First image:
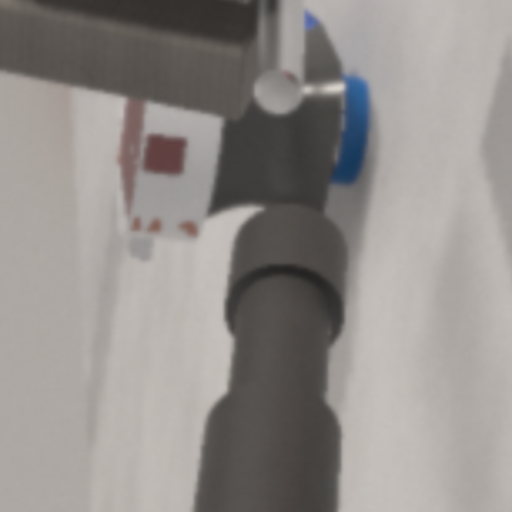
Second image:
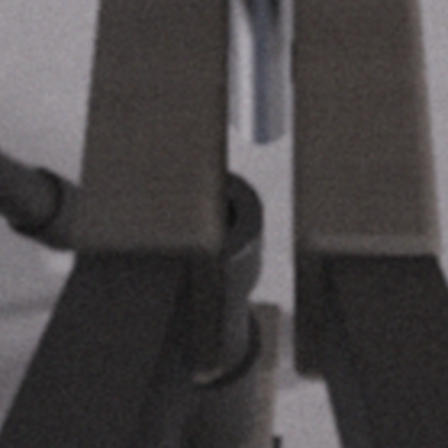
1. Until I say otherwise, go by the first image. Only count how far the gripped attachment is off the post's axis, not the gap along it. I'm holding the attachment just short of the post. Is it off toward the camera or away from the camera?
It's off away from the camera.
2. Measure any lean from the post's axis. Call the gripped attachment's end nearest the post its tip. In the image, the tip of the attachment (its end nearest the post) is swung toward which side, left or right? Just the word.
right
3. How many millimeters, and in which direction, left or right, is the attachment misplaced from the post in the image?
1.7 mm, right
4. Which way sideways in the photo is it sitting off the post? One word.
right
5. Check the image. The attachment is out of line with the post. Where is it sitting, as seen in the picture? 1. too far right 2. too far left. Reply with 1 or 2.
1
